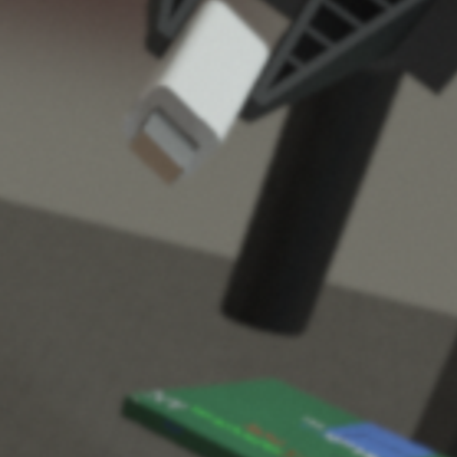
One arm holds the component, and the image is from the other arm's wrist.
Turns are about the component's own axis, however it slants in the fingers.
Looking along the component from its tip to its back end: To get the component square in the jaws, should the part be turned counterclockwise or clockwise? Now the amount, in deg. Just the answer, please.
counterclockwise, 10°

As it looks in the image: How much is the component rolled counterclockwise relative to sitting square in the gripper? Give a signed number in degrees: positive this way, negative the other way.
-10

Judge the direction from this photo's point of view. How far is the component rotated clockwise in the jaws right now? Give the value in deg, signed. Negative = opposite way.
10

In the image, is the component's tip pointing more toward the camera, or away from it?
toward

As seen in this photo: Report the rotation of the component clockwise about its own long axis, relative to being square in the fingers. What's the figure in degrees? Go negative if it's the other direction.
10
